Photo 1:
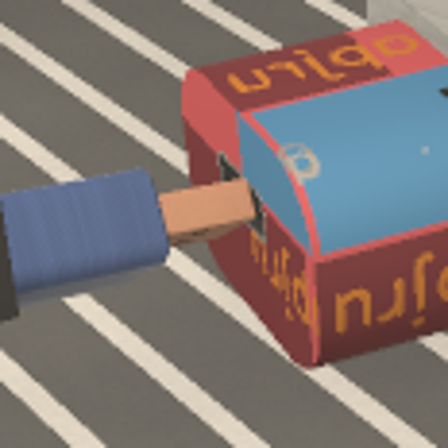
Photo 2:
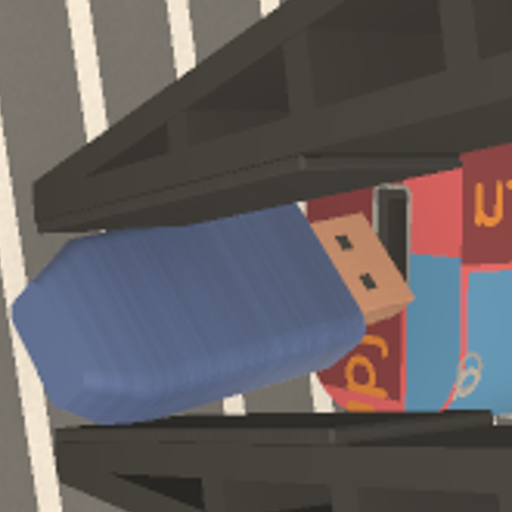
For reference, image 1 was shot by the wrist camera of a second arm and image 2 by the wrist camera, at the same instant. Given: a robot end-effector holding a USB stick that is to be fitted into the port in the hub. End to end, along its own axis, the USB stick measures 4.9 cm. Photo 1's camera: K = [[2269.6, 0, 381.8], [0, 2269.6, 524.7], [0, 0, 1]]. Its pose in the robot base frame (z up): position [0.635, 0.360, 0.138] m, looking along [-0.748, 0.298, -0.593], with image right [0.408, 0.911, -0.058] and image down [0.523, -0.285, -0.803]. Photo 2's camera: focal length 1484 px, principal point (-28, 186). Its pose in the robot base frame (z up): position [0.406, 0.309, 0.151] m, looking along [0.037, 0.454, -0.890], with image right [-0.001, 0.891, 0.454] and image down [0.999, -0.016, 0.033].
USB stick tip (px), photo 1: (231, 208)
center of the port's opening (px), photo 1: (241, 196)
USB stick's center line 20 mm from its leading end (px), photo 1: (65, 241)
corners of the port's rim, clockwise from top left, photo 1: (219, 152), (260, 199), (264, 240), (224, 193)
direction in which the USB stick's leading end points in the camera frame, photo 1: [0.86, -0.24, 0.45]
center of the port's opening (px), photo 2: (391, 242)
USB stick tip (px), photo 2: (377, 264)
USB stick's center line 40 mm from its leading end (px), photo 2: (114, 328)
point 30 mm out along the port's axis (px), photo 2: (180, 251)
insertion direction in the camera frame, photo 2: [0.89, -0.02, 0.45]
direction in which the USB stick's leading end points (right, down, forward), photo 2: [0.82, -0.14, 0.55]
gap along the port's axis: 2.2 mm
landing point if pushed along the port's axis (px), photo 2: (392, 263)
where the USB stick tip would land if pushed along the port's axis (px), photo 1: (249, 203)
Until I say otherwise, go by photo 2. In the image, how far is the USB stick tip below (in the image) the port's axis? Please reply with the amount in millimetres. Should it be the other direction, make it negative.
2.5
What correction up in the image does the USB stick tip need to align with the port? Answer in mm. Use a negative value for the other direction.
2.5
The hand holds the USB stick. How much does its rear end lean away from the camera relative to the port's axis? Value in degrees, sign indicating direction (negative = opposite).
-6
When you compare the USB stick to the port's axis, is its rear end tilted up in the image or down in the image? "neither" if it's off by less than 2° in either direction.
down
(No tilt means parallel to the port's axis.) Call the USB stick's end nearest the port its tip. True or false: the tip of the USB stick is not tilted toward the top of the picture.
False
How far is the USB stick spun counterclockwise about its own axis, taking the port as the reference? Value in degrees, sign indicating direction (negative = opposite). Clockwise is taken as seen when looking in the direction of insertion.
35
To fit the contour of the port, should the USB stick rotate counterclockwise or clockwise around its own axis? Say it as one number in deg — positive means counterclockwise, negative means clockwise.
-35
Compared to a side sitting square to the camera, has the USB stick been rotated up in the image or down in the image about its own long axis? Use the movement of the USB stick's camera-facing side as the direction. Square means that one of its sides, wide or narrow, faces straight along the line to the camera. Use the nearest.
up
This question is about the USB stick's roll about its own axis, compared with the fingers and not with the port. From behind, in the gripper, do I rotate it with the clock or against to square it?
with
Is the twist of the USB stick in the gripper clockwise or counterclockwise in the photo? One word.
counterclockwise
